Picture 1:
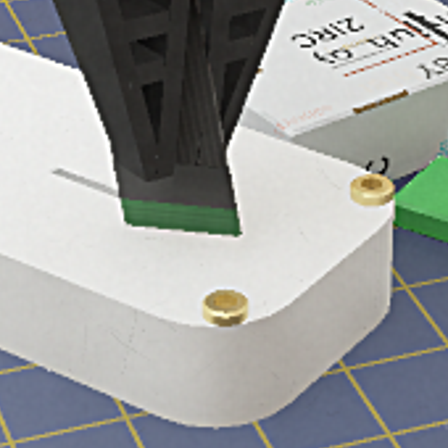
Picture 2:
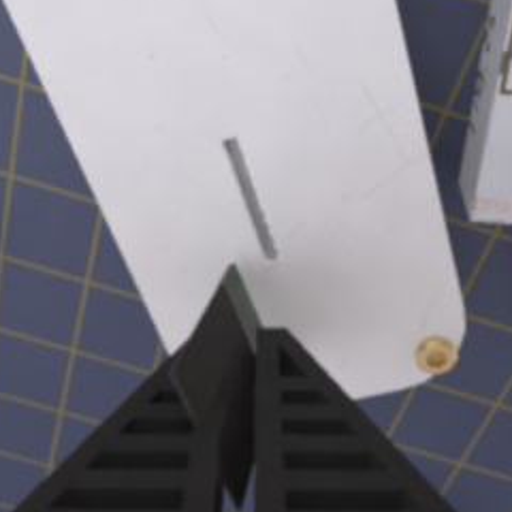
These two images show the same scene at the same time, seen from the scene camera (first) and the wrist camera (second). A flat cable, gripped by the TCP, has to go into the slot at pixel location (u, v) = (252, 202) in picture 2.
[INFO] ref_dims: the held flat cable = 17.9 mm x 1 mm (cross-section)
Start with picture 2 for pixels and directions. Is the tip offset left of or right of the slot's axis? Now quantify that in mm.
right, 3.5 mm
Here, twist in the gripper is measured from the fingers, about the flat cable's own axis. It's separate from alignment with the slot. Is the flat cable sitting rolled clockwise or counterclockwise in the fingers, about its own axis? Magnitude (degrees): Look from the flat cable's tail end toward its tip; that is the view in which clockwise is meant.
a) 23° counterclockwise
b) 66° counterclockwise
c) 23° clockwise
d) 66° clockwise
a
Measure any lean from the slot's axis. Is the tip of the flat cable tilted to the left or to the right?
The tip is tilted to the right.
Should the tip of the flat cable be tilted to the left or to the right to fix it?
The tip should be tilted to the left.
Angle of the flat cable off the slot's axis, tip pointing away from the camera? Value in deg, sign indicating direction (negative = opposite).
10
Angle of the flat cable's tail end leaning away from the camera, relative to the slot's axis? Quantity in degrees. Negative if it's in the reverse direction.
-10
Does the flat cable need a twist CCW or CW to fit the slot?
It needs a 6° twist CW.
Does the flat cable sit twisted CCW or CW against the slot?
It sits twisted 6° CCW.
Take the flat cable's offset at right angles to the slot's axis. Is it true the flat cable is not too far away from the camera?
No
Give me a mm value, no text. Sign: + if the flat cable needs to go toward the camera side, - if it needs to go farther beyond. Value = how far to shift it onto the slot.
17.2
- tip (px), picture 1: (182, 229)
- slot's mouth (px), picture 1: (106, 188)
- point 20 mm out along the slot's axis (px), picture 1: (100, 60)
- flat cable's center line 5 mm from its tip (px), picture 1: (176, 195)
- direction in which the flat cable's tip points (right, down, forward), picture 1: [0.15, 0.89, 0.42]
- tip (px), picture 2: (255, 317)
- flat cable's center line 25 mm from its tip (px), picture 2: (227, 388)
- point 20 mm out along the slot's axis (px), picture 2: (237, 271)
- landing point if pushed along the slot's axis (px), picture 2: (256, 311)
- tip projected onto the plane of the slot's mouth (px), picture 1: (183, 241)
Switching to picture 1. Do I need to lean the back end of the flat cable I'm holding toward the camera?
Yes.
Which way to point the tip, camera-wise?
Away from the camera.
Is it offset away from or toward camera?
Toward
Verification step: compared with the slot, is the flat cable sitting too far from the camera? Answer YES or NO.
NO
